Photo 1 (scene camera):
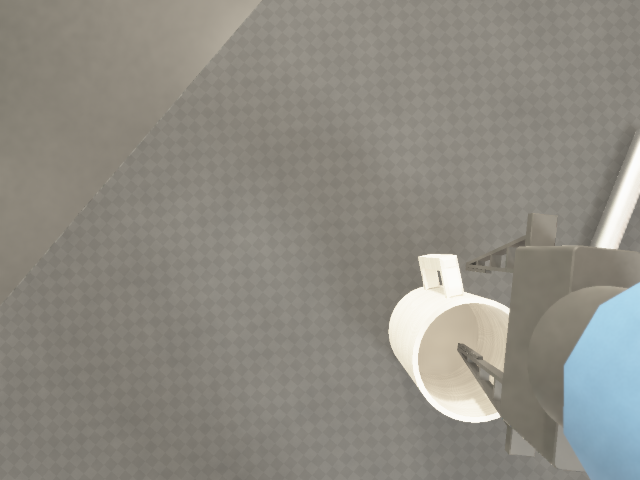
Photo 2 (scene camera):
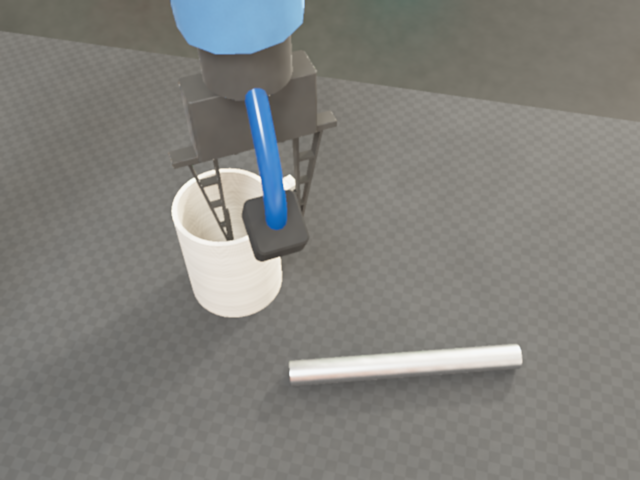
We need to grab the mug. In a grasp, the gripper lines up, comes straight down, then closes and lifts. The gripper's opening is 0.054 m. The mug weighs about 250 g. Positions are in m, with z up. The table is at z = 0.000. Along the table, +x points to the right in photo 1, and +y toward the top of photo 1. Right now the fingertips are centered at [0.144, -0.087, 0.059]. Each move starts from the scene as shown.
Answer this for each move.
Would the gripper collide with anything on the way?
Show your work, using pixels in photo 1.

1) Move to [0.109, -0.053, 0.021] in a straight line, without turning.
Path of the gripper's tip: [464, 306] to [407, 259]
Height above the table: 0.059 m to 0.021 m
After 0.046 m, a finger hits the mug at [414, 303].
Answer: Yes.

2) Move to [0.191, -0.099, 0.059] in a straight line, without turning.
Path of the gripper's tip: [464, 306] to [528, 322]
Height above the table: 0.059 m to 0.059 m
After 0.028 m, a finger hits the mug at [524, 387].
Answer: Yes.
